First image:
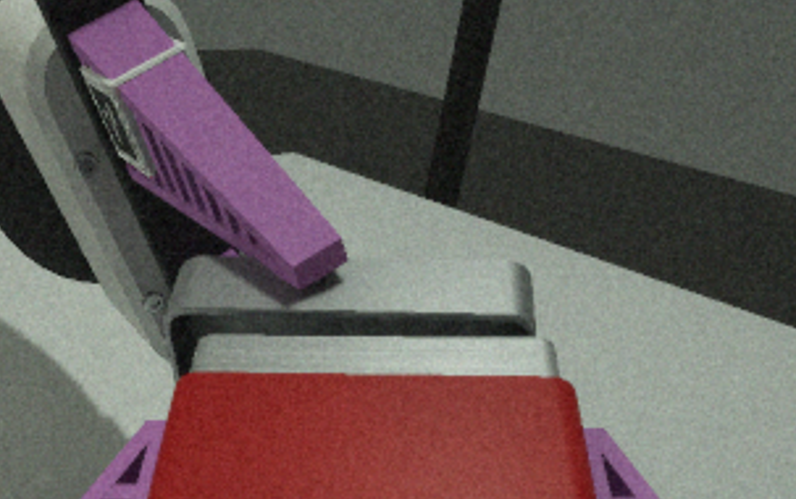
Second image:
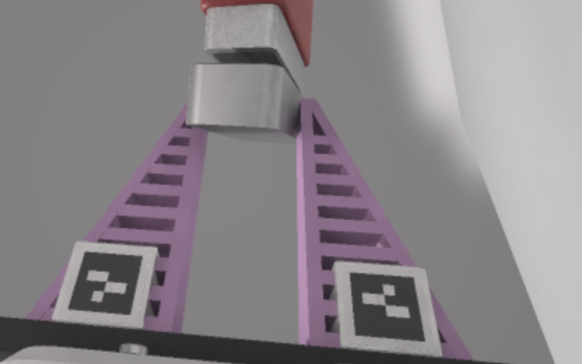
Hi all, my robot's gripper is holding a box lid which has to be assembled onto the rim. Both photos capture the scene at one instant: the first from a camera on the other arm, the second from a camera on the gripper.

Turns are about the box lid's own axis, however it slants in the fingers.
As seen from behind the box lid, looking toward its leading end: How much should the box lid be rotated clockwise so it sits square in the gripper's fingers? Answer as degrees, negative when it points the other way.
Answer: 13
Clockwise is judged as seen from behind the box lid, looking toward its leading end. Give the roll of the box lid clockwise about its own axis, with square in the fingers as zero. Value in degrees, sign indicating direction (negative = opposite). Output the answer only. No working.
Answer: -13
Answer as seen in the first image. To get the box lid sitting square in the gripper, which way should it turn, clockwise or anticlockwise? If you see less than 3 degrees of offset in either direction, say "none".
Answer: anticlockwise
